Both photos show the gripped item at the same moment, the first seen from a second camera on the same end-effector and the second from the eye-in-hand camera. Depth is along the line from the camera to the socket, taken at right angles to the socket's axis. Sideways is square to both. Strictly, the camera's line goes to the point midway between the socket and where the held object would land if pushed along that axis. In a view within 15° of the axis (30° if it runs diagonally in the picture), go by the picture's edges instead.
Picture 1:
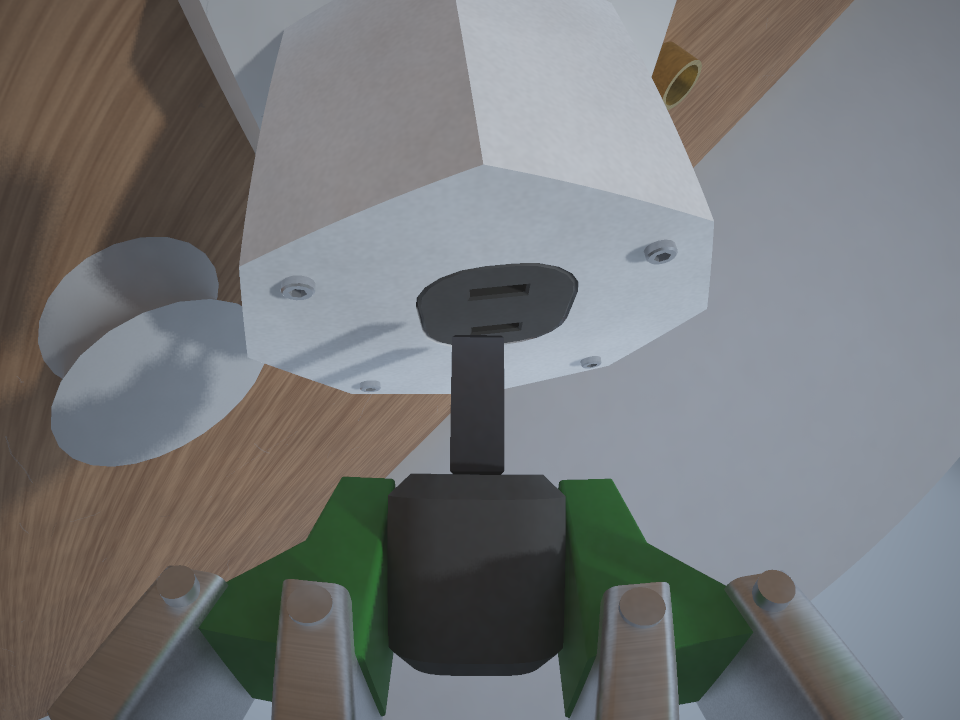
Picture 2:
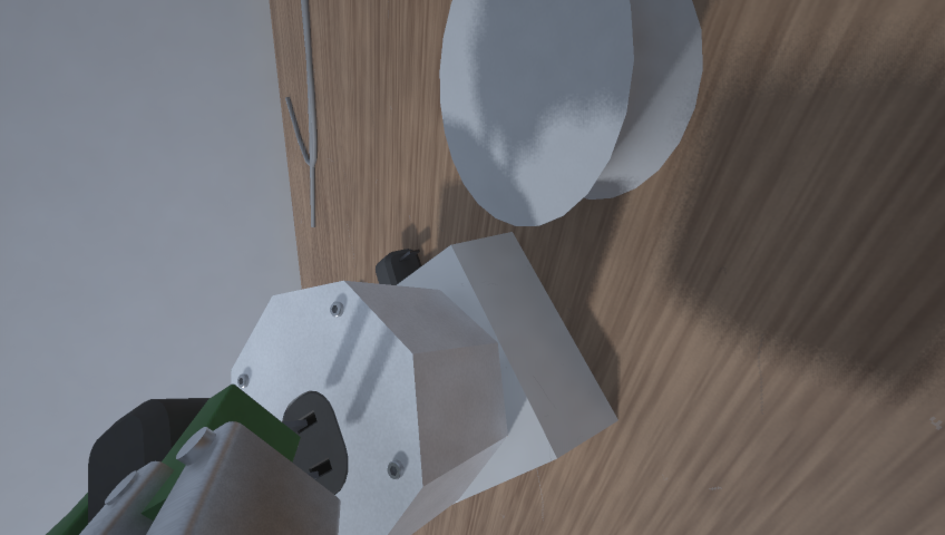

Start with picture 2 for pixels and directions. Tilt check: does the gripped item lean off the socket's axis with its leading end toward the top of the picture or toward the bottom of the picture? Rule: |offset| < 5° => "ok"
Down
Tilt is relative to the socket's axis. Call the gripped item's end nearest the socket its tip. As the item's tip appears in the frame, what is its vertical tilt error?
Tip tilted down
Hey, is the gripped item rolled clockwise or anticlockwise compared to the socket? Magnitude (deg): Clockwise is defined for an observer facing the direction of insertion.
0°
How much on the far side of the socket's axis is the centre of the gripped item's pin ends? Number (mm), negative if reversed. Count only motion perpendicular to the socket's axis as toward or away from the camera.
-4
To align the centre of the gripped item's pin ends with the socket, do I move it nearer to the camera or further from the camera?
Further
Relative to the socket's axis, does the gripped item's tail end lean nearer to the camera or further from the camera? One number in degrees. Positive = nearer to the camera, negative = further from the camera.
6
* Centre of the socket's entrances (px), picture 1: [496, 312]
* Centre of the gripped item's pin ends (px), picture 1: [477, 348]
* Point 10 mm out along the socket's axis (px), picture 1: [506, 379]
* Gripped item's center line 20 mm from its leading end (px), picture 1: [476, 499]
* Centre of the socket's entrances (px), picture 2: [313, 445]
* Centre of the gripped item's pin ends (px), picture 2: [304, 452]
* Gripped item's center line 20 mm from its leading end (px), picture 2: [229, 465]
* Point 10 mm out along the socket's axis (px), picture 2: [279, 456]
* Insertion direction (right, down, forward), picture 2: [0.48, 0.10, 0.87]
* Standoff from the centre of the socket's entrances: 6 mm
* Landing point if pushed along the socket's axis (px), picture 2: [322, 446]
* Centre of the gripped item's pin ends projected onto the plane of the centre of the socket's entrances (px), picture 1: [473, 310]
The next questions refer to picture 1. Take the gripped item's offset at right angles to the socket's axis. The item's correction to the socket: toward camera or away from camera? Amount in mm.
Away from camera, 2 mm.
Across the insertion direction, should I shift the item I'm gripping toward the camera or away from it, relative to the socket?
I should shift it away from the camera.
